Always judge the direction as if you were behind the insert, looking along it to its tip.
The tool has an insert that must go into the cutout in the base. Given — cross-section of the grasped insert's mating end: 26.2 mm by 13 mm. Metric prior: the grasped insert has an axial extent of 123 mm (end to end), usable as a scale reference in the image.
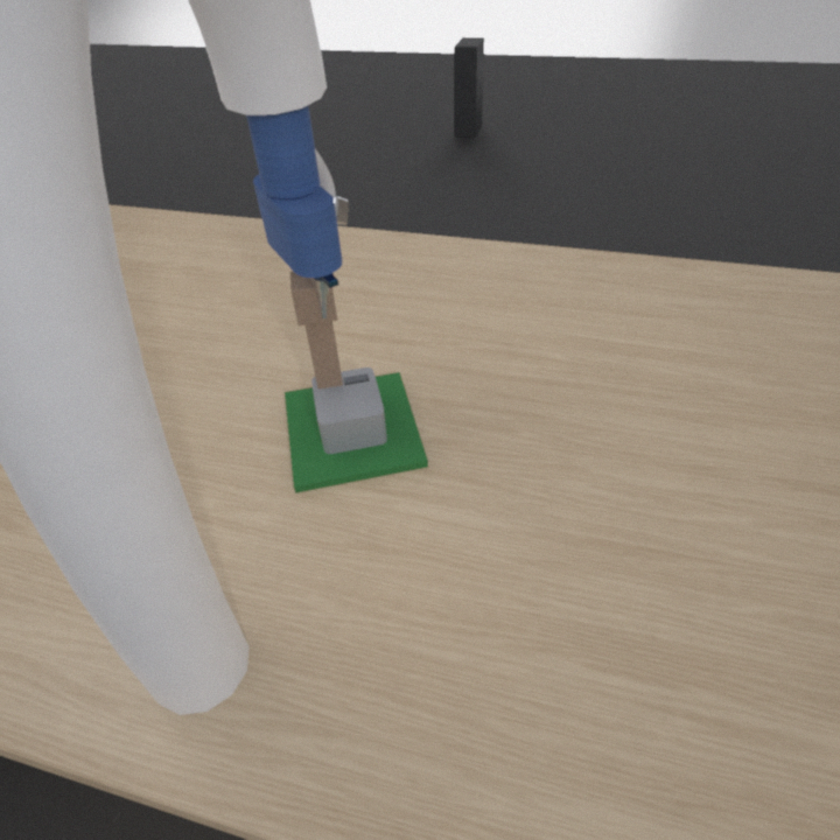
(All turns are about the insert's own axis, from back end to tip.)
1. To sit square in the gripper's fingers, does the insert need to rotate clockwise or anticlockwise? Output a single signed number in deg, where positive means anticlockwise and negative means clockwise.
21
